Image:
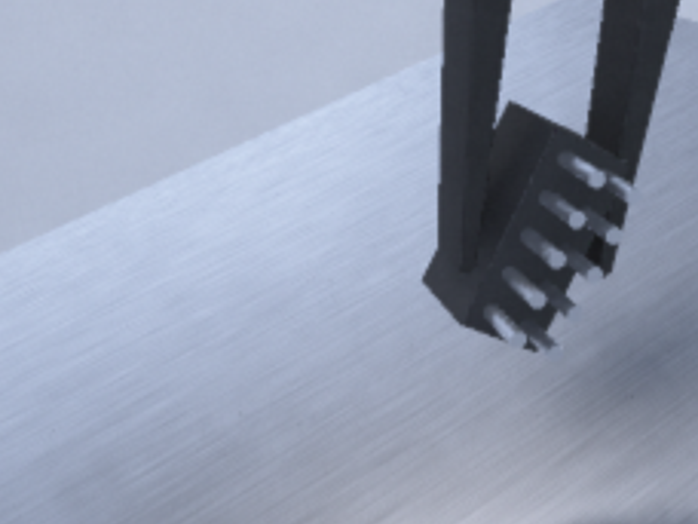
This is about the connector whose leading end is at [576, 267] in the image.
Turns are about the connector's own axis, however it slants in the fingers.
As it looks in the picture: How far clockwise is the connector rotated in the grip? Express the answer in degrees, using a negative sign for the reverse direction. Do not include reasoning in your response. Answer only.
19
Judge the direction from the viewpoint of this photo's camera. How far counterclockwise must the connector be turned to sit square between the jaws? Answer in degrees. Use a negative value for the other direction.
19
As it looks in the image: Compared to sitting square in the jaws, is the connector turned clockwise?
Yes
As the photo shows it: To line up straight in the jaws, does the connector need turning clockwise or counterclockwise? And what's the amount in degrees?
19° counterclockwise
